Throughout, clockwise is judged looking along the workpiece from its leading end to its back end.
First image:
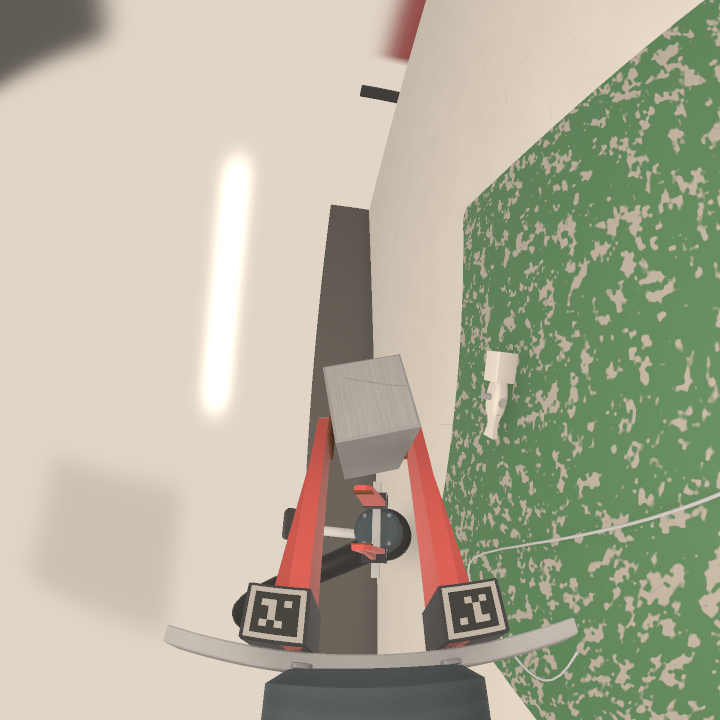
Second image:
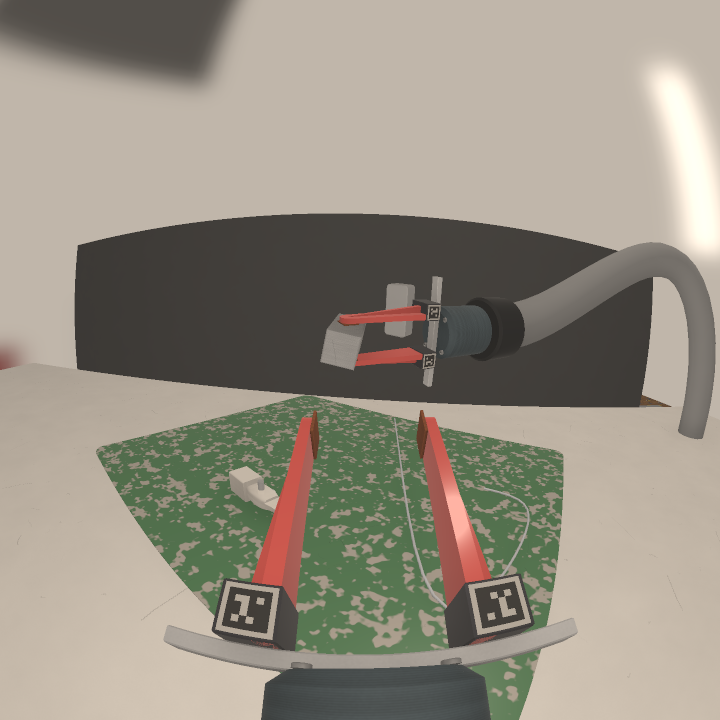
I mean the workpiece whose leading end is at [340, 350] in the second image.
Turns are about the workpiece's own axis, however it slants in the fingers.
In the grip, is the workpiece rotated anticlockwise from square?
No
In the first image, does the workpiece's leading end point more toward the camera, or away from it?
Away
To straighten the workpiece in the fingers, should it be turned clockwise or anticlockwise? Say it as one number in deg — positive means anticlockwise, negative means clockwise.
11
